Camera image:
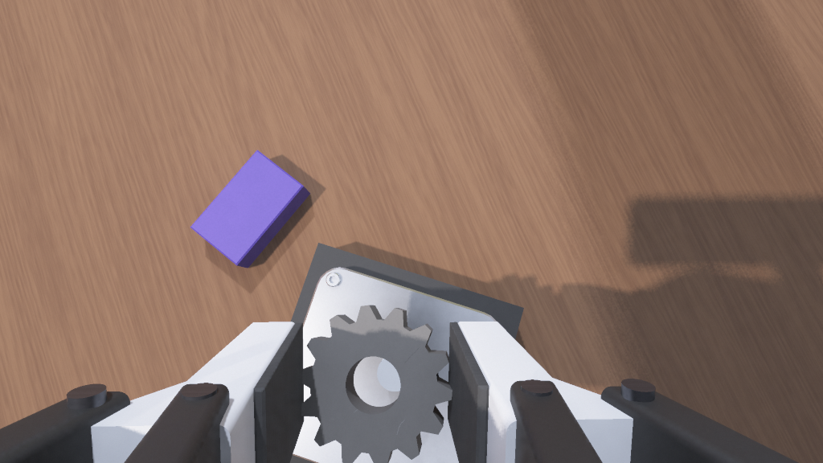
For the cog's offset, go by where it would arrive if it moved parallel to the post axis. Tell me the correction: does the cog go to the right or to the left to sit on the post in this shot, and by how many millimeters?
To the right, 2.6 millimeters
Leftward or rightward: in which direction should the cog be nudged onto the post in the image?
Rightward
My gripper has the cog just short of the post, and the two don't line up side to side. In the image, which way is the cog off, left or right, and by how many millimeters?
Left, 2.6 mm
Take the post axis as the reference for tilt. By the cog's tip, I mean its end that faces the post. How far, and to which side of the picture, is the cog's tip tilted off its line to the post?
5° to the right
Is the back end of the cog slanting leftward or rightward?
It slants leftward.
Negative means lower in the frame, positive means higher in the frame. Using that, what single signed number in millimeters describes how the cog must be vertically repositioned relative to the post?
-2.5 mm
